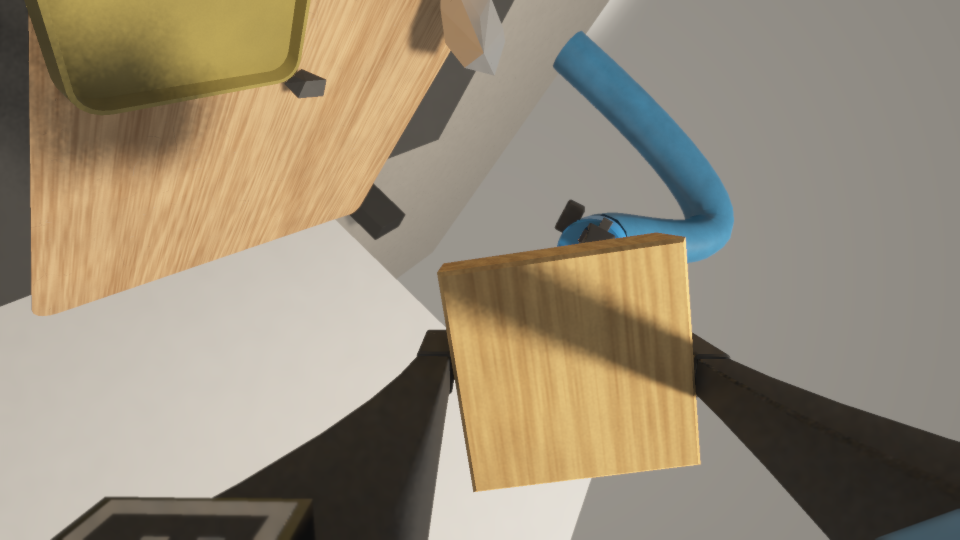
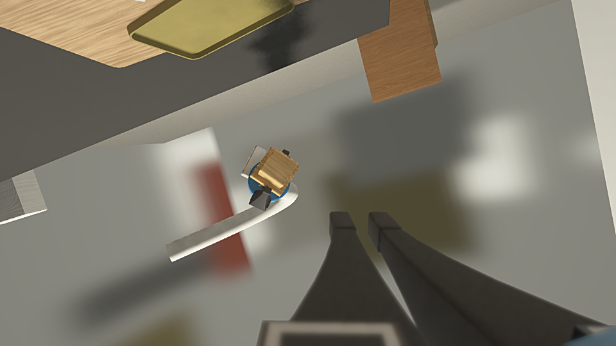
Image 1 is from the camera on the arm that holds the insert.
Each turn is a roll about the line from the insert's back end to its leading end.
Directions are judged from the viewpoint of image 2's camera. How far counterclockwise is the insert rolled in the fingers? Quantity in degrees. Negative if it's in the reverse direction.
-9
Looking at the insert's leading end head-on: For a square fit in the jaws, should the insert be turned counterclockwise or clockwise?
Counterclockwise
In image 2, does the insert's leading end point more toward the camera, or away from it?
Toward
